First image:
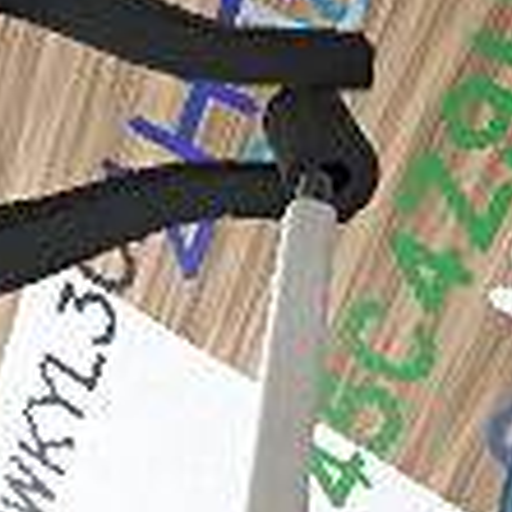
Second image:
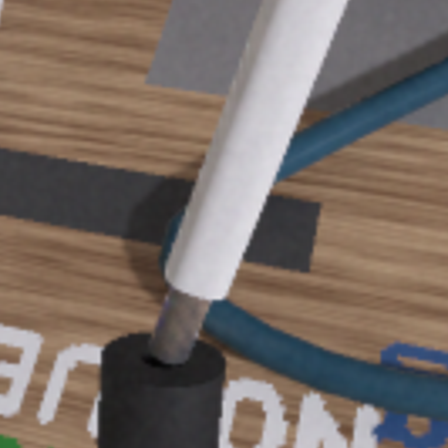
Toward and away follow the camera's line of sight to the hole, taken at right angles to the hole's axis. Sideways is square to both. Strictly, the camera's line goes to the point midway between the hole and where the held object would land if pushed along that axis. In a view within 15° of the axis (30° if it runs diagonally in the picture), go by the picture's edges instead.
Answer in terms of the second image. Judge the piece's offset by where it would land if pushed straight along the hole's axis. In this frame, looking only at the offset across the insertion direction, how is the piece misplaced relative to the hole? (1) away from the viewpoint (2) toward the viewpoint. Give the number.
2

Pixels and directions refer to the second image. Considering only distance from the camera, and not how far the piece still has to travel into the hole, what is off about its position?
It is too close to the camera

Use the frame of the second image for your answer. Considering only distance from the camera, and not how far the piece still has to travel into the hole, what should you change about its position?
Move it farther from the camera

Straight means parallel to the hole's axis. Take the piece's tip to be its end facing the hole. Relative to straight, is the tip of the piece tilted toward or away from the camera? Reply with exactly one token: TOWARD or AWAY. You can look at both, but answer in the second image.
AWAY

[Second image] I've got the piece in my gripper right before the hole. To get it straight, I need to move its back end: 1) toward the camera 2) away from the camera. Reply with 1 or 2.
2

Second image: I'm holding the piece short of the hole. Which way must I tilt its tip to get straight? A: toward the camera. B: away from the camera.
A

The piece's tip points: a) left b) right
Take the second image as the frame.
a

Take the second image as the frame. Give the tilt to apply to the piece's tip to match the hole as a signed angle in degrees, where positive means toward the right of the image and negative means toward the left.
+14°

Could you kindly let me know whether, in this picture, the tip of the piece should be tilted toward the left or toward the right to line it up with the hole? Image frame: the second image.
The tip should be tilted toward the right.
